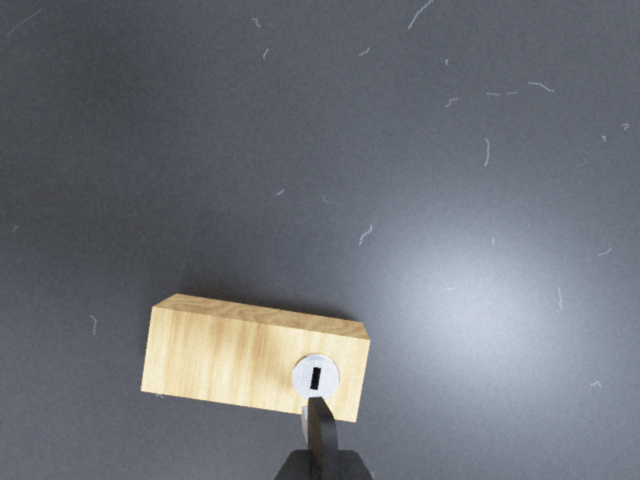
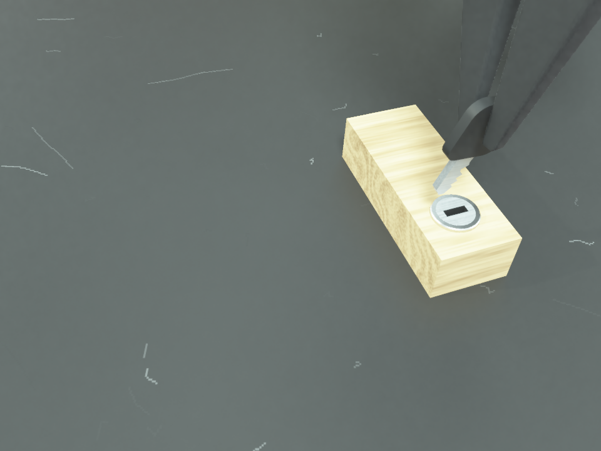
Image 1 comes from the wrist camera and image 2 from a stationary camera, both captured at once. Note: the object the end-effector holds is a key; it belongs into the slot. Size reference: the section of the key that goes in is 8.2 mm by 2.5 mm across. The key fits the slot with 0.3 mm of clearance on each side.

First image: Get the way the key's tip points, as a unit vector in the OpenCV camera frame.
[-0.19, 0.16, 0.97]

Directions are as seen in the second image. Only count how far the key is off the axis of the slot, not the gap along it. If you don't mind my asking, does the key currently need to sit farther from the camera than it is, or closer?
farther

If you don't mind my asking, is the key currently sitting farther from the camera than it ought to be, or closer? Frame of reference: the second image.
closer

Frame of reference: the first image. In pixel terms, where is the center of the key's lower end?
(305, 412)

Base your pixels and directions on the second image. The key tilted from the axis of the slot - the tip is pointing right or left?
left

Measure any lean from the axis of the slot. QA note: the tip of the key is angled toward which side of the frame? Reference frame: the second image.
Left

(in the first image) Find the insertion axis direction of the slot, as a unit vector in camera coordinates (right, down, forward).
[-0.02, -0.06, 1.00]

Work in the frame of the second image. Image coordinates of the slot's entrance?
(455, 211)

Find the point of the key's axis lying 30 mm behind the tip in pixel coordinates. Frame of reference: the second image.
(484, 127)

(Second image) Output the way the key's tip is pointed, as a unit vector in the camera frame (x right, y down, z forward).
[-0.32, 0.63, 0.71]

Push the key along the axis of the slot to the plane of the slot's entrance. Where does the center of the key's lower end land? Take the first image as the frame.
(305, 397)

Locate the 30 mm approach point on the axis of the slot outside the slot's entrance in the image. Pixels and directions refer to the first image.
(315, 431)

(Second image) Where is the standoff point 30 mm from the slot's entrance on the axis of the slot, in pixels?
(475, 145)

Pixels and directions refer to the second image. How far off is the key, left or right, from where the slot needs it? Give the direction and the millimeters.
7 mm left

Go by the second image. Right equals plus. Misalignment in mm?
-7 mm

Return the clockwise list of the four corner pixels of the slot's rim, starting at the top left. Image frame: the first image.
(313, 366), (321, 367), (317, 390), (309, 389)

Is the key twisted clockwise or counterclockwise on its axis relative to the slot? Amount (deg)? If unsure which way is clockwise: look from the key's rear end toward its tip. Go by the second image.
counterclockwise, 9°

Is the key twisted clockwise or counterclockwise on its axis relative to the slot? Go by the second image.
counterclockwise

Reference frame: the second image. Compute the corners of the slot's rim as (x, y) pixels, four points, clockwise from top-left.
(442, 210), (464, 205), (468, 211), (447, 216)

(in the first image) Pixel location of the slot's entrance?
(315, 378)

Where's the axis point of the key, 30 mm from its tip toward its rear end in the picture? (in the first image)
(321, 454)

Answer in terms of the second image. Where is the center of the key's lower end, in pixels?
(438, 191)

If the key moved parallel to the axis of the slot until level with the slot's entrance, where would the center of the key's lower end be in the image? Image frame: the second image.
(433, 211)
